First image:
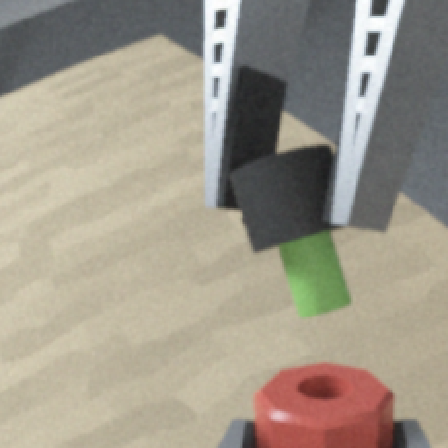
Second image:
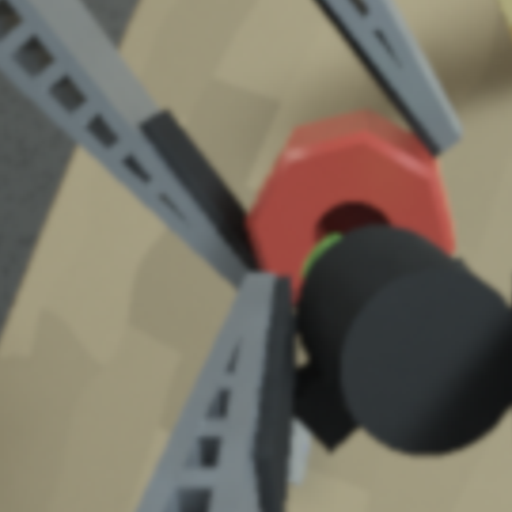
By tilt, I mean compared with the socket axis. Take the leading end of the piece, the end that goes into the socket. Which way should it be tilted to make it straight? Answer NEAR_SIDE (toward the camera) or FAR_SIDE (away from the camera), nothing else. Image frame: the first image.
FAR_SIDE
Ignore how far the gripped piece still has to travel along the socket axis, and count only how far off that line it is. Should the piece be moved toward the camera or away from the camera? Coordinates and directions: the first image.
away from the camera
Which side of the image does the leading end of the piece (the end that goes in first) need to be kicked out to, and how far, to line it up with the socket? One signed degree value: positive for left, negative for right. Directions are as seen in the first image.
16°
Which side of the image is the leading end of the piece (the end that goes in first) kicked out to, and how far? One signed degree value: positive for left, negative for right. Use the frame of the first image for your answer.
-16°
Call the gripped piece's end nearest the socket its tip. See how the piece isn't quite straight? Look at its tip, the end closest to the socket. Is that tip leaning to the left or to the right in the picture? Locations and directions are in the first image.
Right
